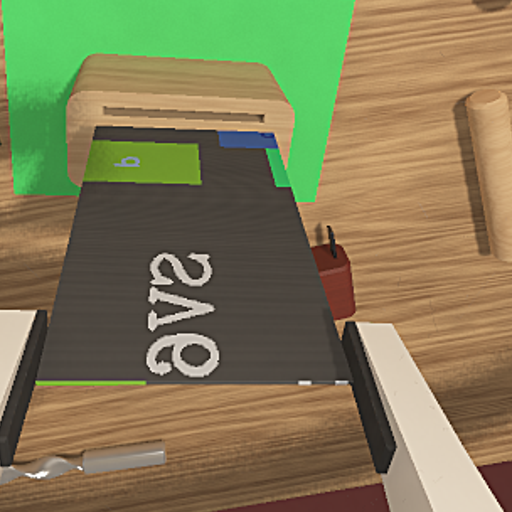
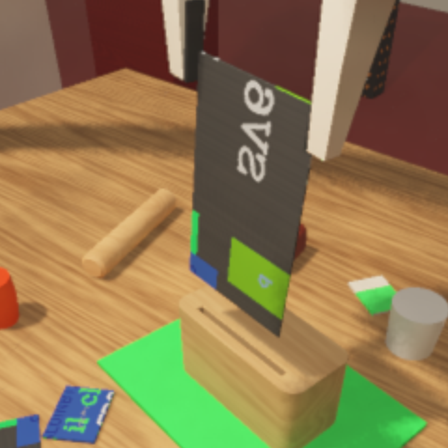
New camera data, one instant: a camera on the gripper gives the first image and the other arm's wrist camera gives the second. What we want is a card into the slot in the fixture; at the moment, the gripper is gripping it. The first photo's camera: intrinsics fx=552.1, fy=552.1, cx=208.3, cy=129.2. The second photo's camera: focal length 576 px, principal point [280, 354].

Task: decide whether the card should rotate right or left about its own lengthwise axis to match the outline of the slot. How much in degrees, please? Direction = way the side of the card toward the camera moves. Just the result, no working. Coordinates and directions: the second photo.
1° left

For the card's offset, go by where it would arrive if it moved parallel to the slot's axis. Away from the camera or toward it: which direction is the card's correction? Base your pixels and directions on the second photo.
Away from the camera.

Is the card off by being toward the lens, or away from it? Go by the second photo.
Toward the lens, 5.0 mm.

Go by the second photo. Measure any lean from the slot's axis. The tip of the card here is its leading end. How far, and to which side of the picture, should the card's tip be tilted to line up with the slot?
5° to the right

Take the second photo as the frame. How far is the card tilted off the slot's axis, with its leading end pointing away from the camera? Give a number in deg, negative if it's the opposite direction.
-2
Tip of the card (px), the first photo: [185, 129]
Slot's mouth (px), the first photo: [185, 115]
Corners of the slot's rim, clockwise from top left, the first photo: [103, 107], [264, 115], [263, 123], [103, 116]
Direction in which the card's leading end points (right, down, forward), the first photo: [-0.06, -0.50, 0.86]
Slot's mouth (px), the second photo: [240, 338]
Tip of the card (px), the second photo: [232, 302]
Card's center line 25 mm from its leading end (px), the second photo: [237, 248]
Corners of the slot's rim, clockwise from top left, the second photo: [197, 308], [202, 305], [287, 371], [281, 375]
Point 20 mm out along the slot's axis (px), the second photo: [240, 303]
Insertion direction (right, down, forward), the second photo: [-0.06, 0.72, 0.69]
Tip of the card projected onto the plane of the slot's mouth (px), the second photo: [231, 346]
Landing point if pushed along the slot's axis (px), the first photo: [182, 99]

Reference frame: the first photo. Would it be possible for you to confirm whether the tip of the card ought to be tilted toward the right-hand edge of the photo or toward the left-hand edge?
It ought to be tilted toward the left-hand edge.

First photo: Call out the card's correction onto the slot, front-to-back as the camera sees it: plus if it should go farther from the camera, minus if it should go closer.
+6.1 mm
